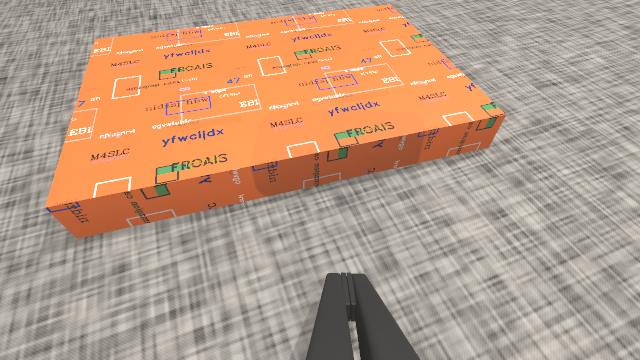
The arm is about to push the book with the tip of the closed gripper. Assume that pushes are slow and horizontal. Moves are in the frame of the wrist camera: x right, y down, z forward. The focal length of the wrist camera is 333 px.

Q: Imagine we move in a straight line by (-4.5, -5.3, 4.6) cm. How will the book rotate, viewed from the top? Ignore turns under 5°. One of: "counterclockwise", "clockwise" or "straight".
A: clockwise
